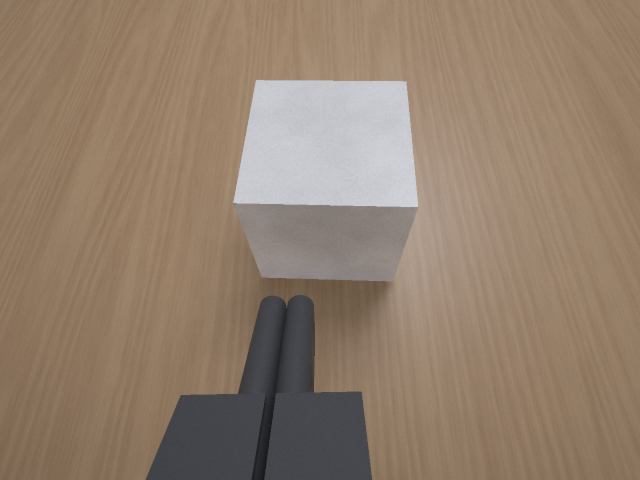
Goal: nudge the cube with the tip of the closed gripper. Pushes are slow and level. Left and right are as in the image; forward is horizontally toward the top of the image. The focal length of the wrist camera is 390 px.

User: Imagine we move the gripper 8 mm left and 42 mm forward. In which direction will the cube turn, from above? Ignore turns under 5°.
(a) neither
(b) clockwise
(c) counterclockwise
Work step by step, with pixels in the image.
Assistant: The push goes from (288, 317) to (271, 207).
In the image, it goes mostly up.
The center of mass is at (328, 186). Projected to the push's height, it's at (328, 169).
The push's line passes left of the center of mass.
Pushing up, left of the center of mass, turns it clockwise.
Answer: b

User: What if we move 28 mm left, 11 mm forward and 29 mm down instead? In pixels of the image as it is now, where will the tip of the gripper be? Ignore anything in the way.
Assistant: (226, 313)
